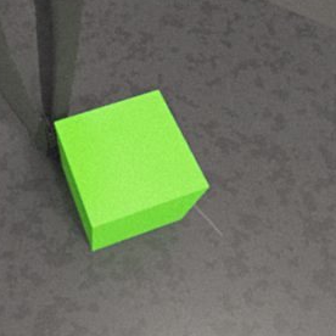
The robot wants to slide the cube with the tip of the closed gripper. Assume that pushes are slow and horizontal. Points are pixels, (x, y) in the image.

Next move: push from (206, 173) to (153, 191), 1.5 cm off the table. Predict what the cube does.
It slides, and turns clockwise by about 10° (seen from above).
